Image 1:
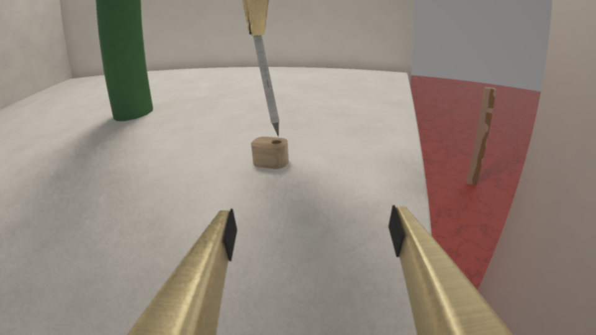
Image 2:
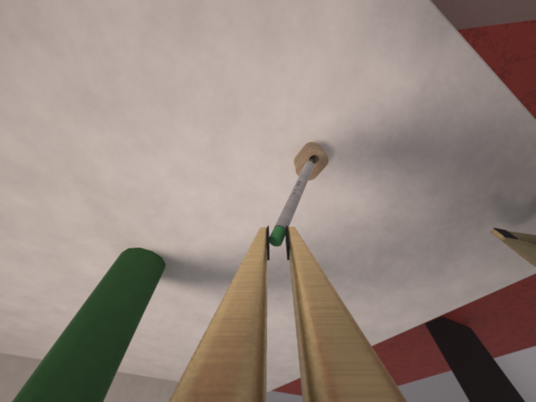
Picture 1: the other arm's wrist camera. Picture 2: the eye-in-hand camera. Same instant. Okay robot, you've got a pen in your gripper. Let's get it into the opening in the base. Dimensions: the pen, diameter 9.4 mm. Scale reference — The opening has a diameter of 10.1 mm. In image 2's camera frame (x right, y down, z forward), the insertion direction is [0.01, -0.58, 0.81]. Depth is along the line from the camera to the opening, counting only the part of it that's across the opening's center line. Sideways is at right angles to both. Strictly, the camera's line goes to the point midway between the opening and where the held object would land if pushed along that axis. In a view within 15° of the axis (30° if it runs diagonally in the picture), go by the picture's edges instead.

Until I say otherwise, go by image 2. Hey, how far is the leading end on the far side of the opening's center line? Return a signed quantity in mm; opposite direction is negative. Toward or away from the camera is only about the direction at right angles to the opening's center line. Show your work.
Image 2: leading end at (312, 158), opening at (314, 159)
Image 1: leading end at (278, 136), opening at (276, 141)
Let g be the gap along the axis, d the offset away from image 2's camera, and s the offset to the right in image 2
s ≈ -1.2 mm
In image 2 it looks -1.7 mm out along the axis: 0.45 g + 0.89 d = -1.7
In image 1 it looks 5.2 mm out along the axis: 0.91 g - 0.25 d - 0.32 s = 5.2
Solving: g = 4.2 mm, d = -4.0 mm
Answer: -4.0
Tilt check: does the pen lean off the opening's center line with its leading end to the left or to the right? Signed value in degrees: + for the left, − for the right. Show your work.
Leading end at (312, 158)
50 mm back along its center line: (300, 184)
If it were straight, that would be at (322, 182)
The difference has a component of 20.2 px to the left
At about 1.15 px/mm, that's 20.2 / 1.15 = 17.6 mm
Its back end leans asin(17.6 / 50) = 21° that way, so its leading end points to the right
Answer: -21
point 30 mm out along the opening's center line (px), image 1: (274, 114)
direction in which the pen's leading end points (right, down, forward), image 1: [0.20, 0.97, 0.16]
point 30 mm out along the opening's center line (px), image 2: (319, 172)
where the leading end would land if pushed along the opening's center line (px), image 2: (311, 157)
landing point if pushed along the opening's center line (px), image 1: (278, 140)
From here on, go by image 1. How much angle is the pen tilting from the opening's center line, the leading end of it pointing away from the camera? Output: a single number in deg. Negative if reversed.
-20
